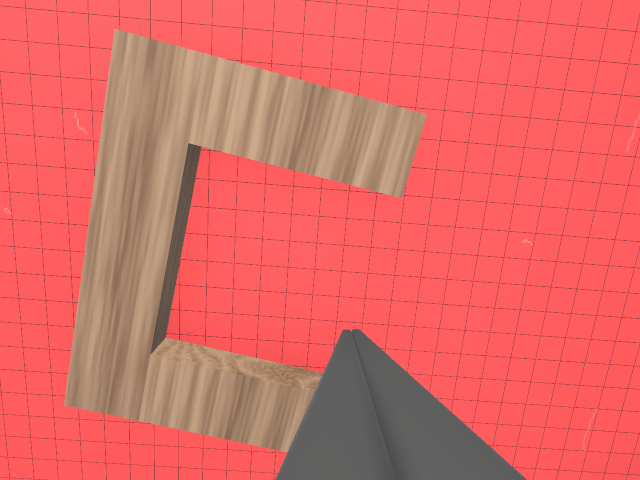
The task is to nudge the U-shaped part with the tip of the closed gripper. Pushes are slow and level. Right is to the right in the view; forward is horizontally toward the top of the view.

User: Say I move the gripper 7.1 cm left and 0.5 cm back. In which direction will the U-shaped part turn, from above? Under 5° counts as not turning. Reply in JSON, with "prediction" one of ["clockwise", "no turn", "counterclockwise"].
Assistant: {"prediction": "clockwise"}
